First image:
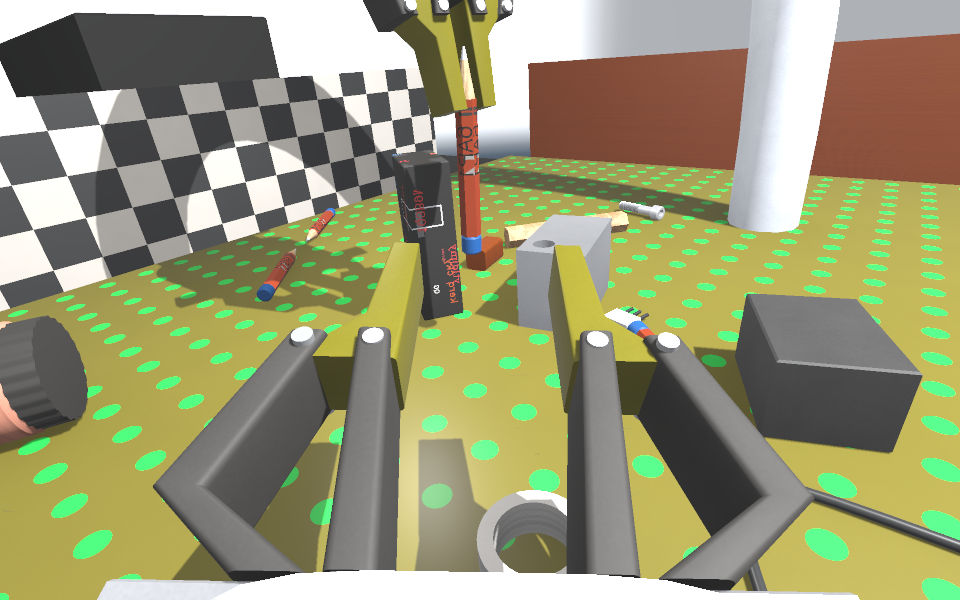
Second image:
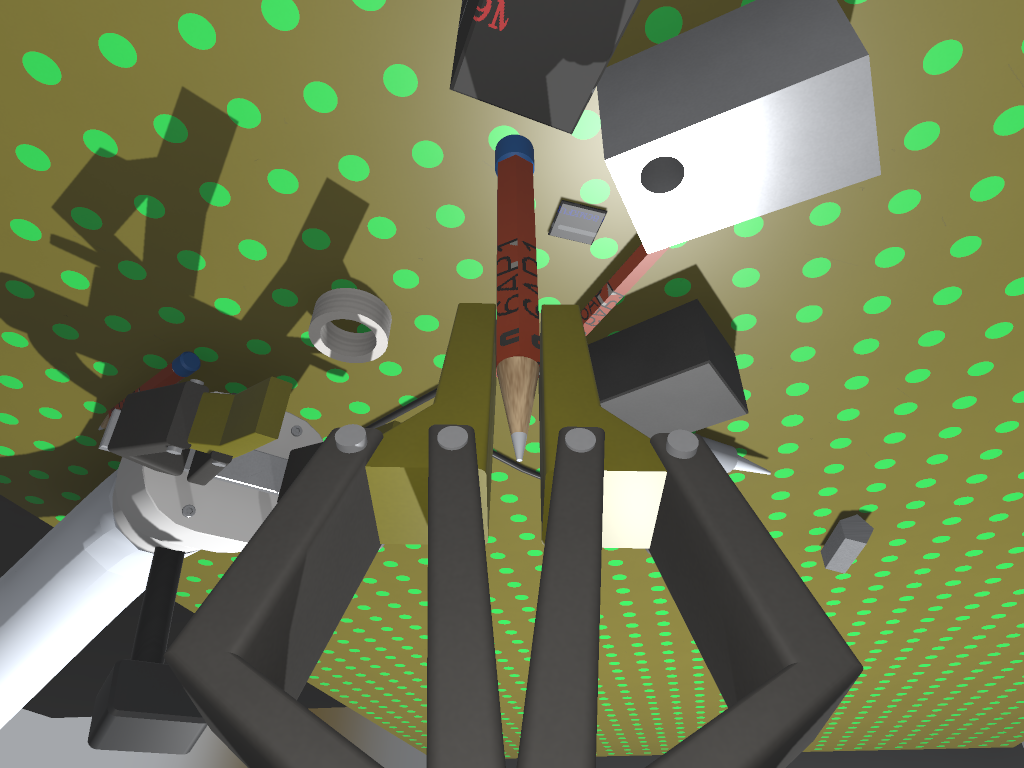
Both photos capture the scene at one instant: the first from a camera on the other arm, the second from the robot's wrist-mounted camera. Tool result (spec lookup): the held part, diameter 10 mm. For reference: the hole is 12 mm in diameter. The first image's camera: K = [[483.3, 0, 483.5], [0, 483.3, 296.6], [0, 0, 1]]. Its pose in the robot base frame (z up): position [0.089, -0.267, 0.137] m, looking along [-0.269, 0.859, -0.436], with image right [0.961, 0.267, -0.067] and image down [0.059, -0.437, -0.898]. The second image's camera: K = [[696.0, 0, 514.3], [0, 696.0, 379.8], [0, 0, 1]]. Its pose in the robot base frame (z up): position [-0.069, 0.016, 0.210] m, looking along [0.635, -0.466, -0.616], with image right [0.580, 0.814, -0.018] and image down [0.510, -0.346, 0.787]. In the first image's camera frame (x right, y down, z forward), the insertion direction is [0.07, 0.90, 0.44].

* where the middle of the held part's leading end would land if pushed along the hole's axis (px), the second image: (514, 139)
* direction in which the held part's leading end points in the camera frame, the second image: [-0.01, -0.80, 0.59]
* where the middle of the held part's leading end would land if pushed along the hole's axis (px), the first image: (472, 260)
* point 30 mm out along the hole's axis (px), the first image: (543, 188)
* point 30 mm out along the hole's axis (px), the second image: (675, 248)
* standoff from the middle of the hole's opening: 4 mm
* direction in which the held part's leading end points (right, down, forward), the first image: [0.03, 0.90, 0.44]
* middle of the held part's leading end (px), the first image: (471, 251)
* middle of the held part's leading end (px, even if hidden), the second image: (514, 149)
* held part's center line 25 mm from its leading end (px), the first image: (469, 203)
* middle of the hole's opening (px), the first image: (543, 243)

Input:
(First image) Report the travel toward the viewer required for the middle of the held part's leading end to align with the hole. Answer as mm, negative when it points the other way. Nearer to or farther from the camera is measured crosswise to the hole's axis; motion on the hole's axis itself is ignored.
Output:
-18

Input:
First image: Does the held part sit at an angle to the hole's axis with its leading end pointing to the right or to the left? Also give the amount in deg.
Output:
2° left
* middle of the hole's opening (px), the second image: (662, 175)

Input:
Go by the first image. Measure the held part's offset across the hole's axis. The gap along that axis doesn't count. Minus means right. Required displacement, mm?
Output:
-38 mm

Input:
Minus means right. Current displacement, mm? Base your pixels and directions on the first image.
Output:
38 mm

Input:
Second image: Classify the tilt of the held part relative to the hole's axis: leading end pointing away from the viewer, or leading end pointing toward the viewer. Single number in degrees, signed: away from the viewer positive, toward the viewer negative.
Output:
-2

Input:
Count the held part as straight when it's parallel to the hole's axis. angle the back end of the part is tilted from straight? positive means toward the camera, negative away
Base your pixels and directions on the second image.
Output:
-2°

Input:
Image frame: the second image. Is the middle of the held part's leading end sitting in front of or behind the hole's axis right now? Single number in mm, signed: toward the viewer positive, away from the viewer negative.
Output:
17

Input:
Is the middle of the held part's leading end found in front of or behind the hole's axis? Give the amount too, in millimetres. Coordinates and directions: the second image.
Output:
17 mm in front
